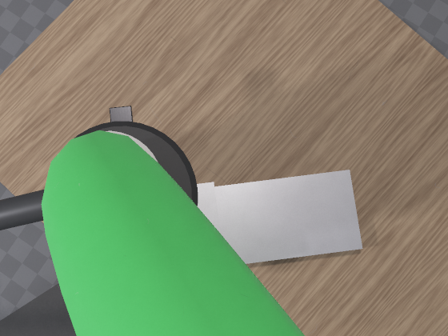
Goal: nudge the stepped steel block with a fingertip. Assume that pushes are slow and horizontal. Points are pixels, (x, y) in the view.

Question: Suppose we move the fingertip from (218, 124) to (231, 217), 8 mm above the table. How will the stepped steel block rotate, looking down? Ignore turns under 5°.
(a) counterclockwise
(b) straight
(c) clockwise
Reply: b
